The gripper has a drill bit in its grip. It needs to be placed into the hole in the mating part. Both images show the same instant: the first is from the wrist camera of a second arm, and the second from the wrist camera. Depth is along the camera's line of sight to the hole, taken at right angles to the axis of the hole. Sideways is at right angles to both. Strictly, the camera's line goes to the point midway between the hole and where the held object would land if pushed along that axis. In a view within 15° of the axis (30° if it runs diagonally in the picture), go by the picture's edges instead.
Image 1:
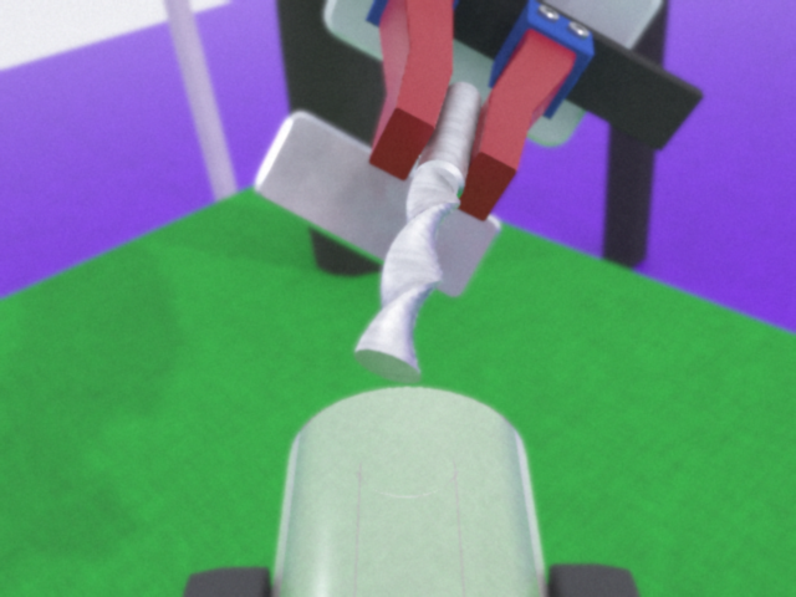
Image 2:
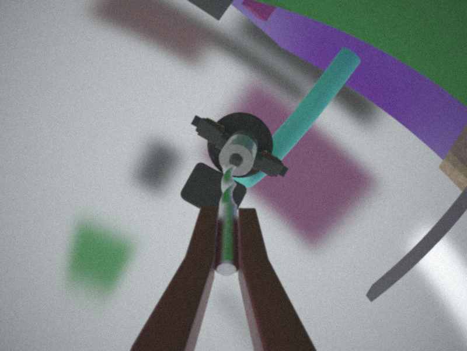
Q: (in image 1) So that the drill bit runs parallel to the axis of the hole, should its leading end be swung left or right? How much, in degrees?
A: right, 10 degrees
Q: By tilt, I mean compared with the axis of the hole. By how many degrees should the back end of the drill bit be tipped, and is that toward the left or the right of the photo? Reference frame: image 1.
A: 10°, toward the left.
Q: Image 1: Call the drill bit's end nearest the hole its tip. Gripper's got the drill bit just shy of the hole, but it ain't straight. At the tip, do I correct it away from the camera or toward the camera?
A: Away
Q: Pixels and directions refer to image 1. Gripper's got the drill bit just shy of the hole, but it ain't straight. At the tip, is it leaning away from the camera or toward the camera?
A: Toward
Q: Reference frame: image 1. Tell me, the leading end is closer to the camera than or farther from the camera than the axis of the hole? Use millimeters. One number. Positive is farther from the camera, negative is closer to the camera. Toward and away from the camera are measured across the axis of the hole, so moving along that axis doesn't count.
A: 1
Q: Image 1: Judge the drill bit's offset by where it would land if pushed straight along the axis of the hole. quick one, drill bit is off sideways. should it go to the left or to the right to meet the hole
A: to the right
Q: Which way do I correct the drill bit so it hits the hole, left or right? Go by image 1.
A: right
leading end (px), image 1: x=387, y=366
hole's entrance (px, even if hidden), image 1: x=407, y=464
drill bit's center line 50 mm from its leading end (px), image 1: x=444, y=160
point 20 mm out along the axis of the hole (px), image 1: x=405, y=319
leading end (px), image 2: x=229, y=166
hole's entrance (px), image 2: x=235, y=160
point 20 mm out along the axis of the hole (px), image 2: x=229, y=174
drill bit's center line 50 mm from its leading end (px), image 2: x=227, y=221
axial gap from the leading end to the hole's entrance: 13 mm
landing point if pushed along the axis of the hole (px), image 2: x=233, y=158
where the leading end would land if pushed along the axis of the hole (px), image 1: x=386, y=468
